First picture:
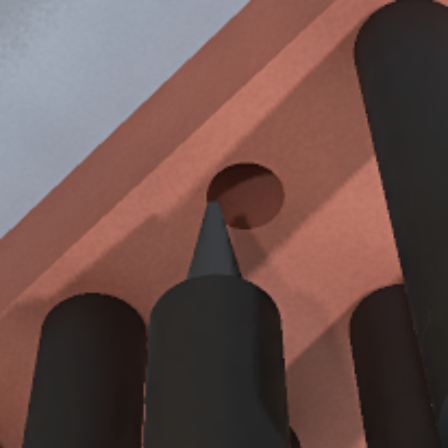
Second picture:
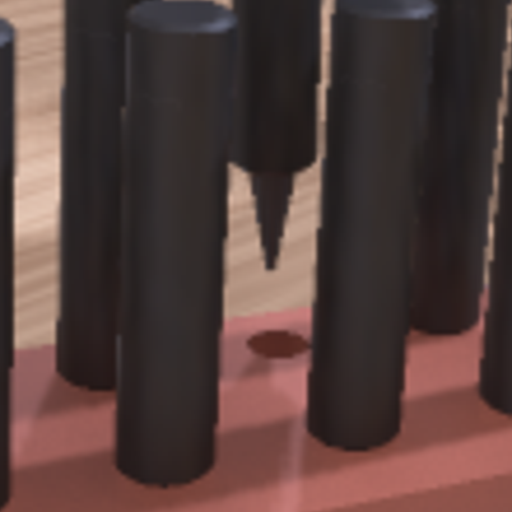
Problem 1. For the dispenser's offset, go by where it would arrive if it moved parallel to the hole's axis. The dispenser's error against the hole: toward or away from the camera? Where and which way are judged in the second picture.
Away
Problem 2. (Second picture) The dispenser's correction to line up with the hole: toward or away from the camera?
Toward
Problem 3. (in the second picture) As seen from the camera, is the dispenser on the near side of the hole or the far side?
far
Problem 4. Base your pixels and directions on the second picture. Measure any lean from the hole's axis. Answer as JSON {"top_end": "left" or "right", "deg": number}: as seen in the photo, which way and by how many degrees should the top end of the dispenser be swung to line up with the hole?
{"top_end": "right", "deg": 2}
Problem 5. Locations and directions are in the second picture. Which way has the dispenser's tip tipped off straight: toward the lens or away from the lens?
Away from the lens, by 4°.
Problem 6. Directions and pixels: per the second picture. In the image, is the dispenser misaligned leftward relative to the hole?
Yes
